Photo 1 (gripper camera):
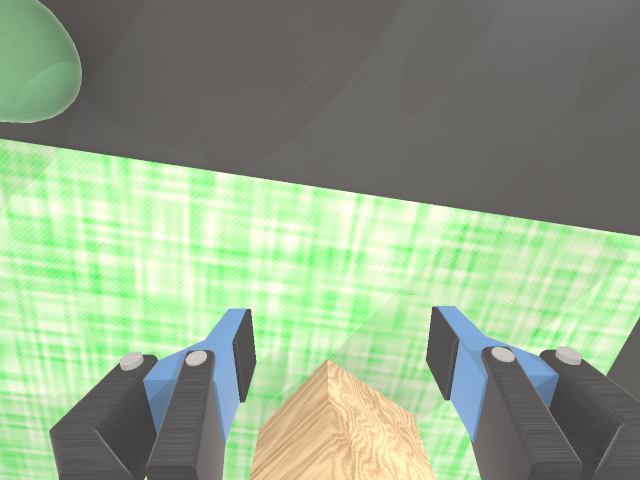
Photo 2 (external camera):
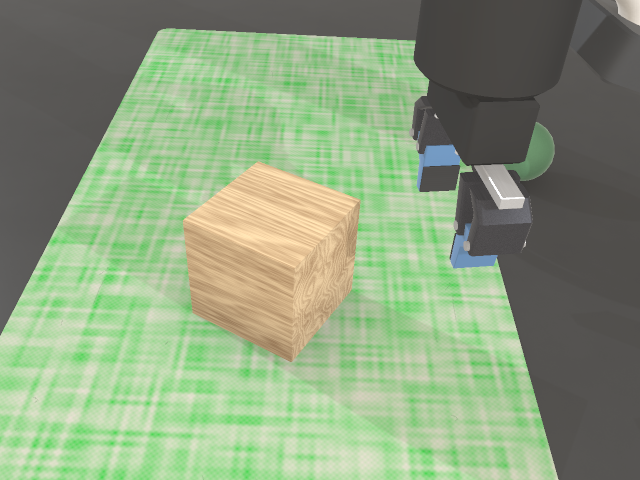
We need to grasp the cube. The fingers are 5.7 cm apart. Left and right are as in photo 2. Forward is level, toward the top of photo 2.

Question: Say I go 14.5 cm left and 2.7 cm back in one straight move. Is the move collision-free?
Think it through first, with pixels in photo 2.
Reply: Path of the gripper's tip: (452, 222) to (170, 246)
Height above the table: 4.8 cm to 4.8 cm
After 6.8 cm, a finger hits the cube at (300, 177).
Answer: No
